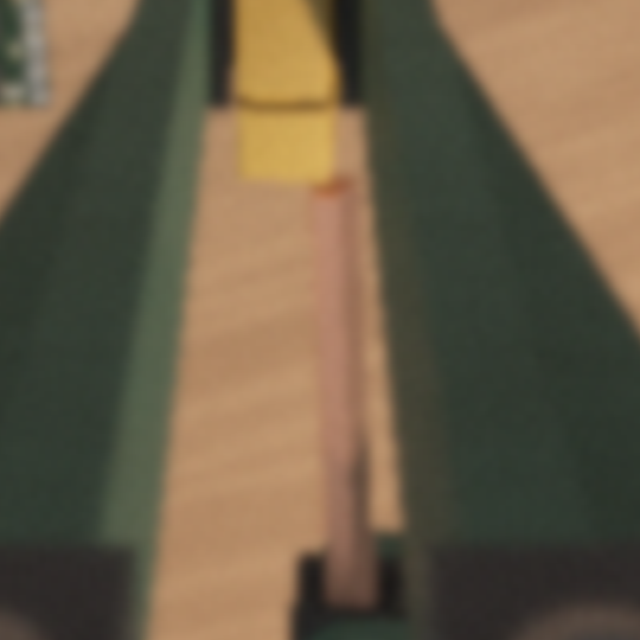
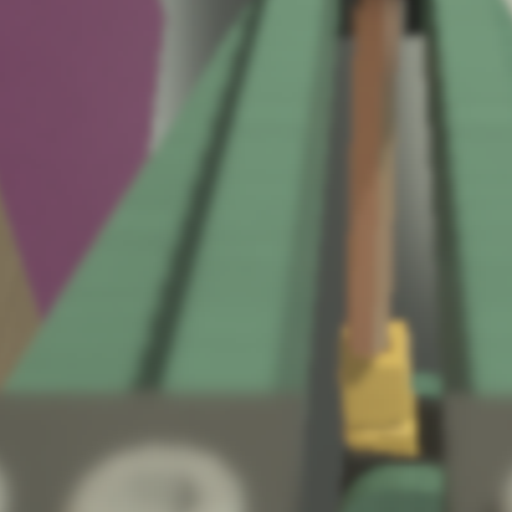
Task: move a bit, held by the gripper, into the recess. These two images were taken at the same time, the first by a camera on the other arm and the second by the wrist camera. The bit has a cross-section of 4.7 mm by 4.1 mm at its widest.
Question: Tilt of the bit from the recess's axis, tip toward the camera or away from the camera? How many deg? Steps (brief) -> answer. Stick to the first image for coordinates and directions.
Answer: Tip at (334, 184)
30 mm back along its center line: (347, 494)
If it were straight, that would be at (334, 467)
The difference has a component of 29.3 px toward the camera
At about 8.17 px/mm, that's 29.3 / 8.17 = 3.6 mm
Its rear end leans asin(3.6 / 30) = 7° that way, so its tip points away from the camera
Final answer: 7° away
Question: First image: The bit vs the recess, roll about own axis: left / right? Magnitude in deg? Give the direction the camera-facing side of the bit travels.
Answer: Unclear from this view: somewhere between 34° left and 5° left. I'd look again from closer, or from another side.
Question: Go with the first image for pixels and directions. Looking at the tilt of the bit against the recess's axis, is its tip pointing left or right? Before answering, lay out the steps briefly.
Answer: Tip at (334, 184)
30 mm back along its center line: (347, 494)
If it were straight, that would be at (334, 467)
The difference has a component of 11.8 px right
At about 11.03 px/mm, that's 11.8 / 11.03 = 1.1 mm
Its rear end leans asin(1.1 / 30) = 2° that way, so its tip points left
Final answer: left
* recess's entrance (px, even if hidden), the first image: (286, 157)
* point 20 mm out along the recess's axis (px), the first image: (288, 351)
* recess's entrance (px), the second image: (373, 345)
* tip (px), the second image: (367, 346)
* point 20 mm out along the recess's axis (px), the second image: (357, 175)
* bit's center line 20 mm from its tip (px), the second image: (372, 174)
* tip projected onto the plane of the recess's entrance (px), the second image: (369, 369)
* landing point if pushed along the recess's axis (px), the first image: (334, 157)
